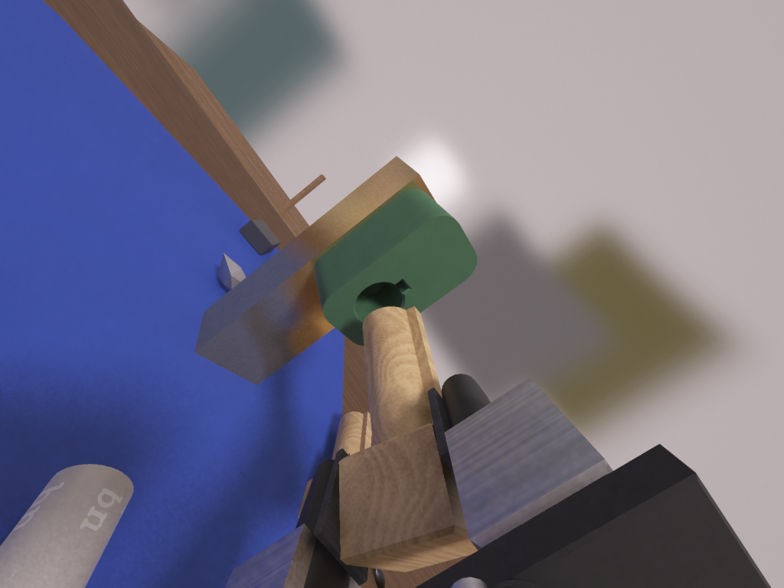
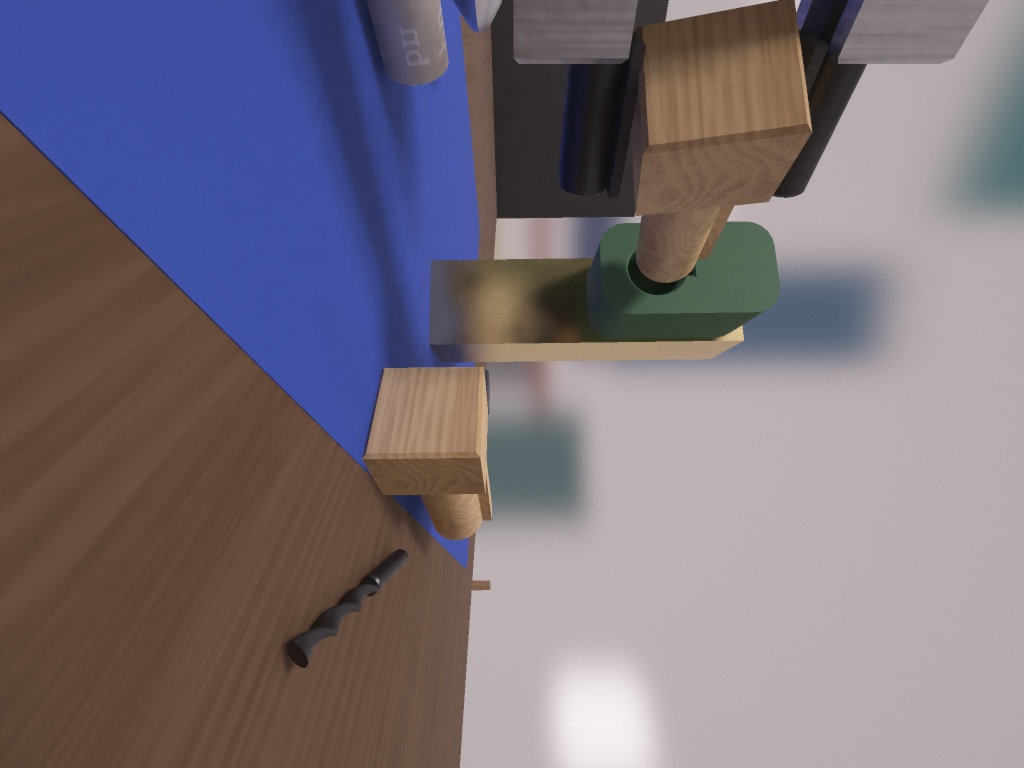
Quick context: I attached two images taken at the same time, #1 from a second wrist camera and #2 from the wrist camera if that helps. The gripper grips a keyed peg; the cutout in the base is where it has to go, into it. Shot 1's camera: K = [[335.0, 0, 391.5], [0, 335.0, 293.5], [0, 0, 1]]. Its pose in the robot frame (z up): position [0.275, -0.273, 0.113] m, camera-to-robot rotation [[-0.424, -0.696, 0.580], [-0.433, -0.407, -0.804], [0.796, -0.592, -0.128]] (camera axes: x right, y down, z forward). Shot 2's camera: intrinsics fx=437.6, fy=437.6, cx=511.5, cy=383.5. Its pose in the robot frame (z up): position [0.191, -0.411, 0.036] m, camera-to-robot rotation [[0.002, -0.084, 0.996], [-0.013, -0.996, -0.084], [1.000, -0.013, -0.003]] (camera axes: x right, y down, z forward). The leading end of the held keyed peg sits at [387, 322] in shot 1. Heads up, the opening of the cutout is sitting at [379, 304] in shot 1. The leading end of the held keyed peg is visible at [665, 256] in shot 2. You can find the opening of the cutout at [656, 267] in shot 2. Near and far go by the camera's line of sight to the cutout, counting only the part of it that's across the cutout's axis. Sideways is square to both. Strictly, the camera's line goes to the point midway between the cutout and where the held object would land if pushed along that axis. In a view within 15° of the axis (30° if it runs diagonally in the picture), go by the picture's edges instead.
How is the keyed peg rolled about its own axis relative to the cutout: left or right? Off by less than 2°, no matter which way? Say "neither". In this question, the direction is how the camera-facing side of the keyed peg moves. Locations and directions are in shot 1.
neither
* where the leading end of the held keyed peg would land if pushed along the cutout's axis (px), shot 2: [655, 270]
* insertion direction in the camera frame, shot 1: [-0.29, -0.56, 0.77]
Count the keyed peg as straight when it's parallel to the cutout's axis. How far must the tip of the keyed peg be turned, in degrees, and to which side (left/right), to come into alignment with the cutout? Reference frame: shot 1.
11.0 degrees, left
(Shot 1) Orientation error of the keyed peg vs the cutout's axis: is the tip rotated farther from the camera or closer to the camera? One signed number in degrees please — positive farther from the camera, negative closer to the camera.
-3.5
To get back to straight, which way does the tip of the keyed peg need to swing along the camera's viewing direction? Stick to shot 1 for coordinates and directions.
Away from the camera
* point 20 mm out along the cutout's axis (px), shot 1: [394, 336]
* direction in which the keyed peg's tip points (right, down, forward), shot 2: [0.20, 0.18, 0.96]
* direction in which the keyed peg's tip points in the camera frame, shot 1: [-0.13, -0.67, 0.73]
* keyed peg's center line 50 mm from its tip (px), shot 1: [409, 454]
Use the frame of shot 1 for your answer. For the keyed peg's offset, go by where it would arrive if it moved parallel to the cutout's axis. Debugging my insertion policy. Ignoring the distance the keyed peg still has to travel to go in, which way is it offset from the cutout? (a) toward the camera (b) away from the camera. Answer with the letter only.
b
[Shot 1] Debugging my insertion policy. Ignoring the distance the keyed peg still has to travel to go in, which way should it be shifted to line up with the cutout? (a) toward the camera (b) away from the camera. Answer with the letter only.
a
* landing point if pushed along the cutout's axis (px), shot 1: [380, 306]
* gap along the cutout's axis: 10.7 mm
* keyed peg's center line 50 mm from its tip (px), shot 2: [694, 157]
